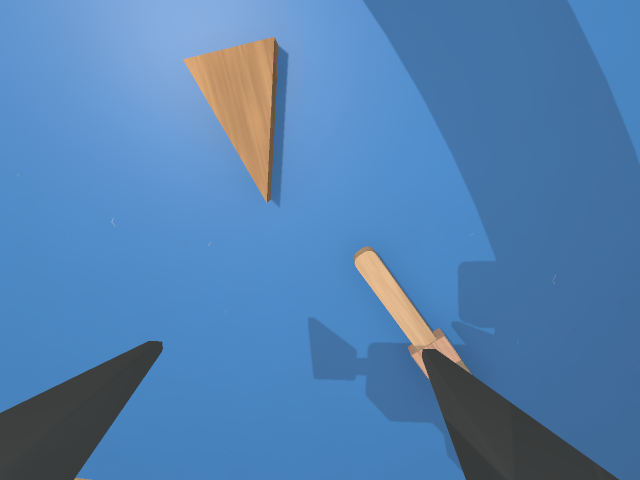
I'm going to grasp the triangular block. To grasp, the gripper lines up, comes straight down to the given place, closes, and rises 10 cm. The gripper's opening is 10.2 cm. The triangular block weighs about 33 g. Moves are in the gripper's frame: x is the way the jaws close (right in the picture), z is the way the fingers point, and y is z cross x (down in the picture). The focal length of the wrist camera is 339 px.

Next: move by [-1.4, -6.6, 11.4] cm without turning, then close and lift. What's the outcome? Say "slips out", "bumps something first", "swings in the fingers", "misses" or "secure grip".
misses

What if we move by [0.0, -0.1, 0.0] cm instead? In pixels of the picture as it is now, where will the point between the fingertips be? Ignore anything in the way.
[291, 347]

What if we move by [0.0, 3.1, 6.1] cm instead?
[303, 337]

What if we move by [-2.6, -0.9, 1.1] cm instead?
[232, 312]

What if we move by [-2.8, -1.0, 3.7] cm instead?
[242, 287]

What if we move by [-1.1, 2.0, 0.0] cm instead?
[265, 391]

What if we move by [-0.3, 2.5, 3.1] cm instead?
[293, 359]

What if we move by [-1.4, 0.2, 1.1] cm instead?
[262, 338]

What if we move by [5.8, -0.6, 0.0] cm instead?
[441, 338]
